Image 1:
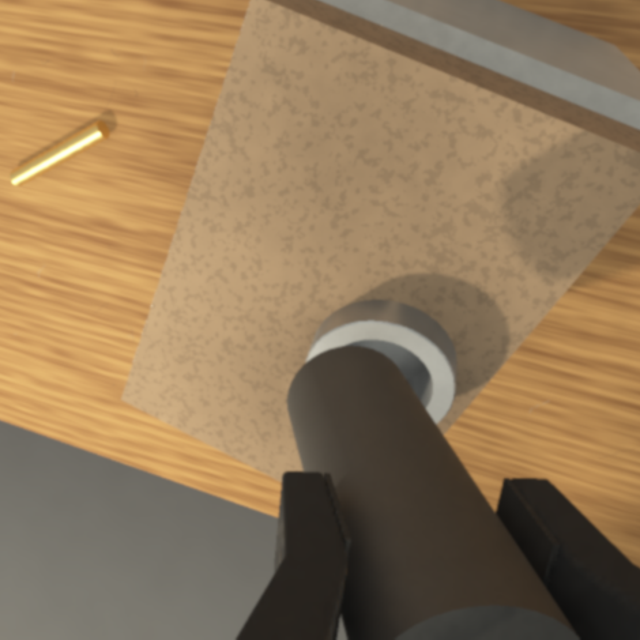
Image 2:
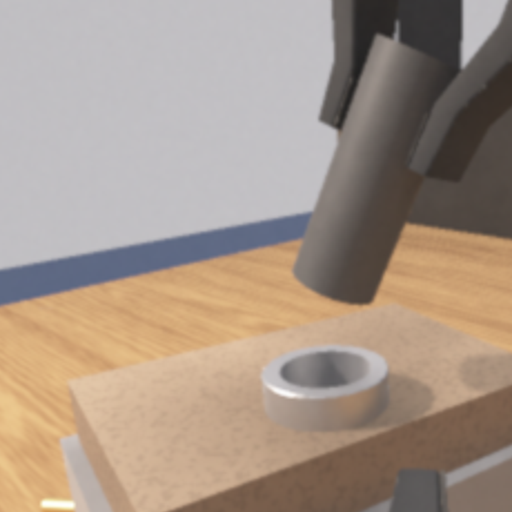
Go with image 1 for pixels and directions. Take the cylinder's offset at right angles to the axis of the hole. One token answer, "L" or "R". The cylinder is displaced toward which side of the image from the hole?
L
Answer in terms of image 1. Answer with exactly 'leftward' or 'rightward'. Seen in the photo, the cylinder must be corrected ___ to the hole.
rightward
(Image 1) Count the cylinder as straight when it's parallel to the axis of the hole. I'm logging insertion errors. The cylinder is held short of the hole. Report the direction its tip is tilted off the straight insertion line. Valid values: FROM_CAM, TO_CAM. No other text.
FROM_CAM
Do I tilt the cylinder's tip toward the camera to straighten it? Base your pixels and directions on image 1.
Yes.
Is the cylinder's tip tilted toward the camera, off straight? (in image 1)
No.
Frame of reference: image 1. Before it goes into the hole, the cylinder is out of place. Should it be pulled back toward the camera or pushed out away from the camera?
Pushed out
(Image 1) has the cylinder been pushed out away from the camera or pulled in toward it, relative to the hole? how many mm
pulled in toward the camera, 12 mm
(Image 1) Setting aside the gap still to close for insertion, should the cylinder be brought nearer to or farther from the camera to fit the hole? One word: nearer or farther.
farther
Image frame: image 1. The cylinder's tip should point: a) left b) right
b
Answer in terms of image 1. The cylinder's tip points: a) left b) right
a
